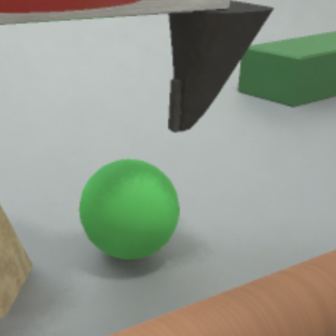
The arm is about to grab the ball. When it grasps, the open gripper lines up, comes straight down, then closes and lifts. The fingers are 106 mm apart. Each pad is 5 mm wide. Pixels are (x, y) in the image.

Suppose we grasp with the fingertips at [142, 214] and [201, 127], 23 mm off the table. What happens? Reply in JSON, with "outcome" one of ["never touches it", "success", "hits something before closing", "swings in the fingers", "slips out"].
{"outcome": "hits something before closing"}
